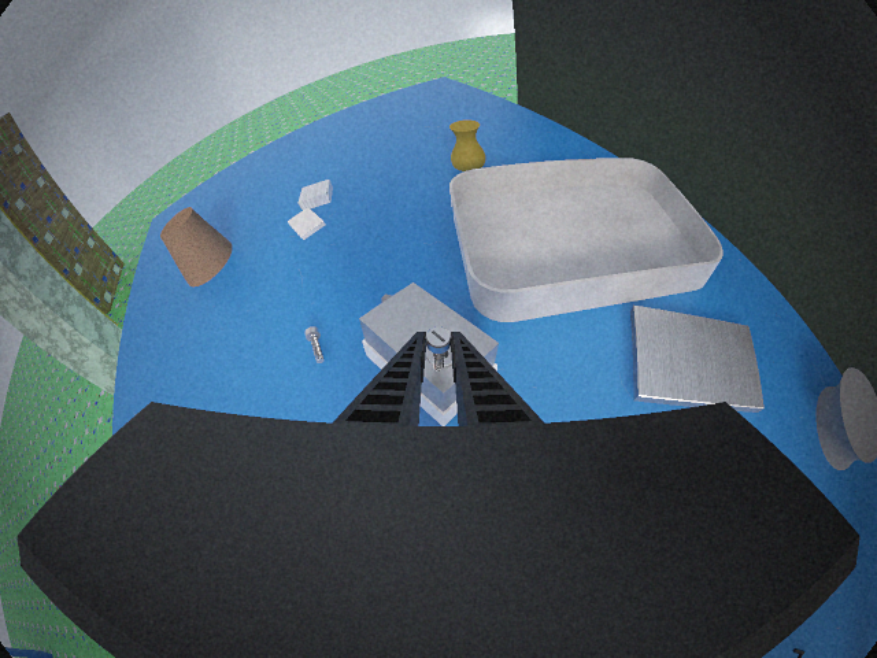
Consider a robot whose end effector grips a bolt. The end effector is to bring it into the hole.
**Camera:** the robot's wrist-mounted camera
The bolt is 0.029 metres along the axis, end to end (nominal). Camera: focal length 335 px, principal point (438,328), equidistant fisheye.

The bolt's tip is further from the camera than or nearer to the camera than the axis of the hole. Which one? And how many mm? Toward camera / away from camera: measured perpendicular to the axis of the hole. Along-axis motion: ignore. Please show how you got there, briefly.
Leading end at (438,366), hole at (442,353)
Gap along the axis ≈ 2.4 mm
Pushed straight in, it lands at (438,368)
Its miss has a component of 15.9 px nearer to the camera
Scale that way ≈ 1.54 px/mm
Offset = 15.9 / 1.54 = 10.3 mm
=> nearer, 10.3 mm
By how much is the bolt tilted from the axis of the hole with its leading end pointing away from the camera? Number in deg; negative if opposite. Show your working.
Leading end at (438,366)
20 mm back along its center line: (438,346)
If it were straight, that would be at (438,343)
The difference has a component of 3.6 px nearer to the camera
At about 1.7 px/mm, that's 3.6 / 1.7 = 2.1 mm
Its back end leans asin(2.1 / 20) = 6° that way, so its leading end points further from the camera
=> 6
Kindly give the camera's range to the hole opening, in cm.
18.2 cm
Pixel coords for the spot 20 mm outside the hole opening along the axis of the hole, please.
(442,329)
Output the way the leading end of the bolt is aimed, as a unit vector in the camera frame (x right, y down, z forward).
[0.00, 0.55, 0.83]
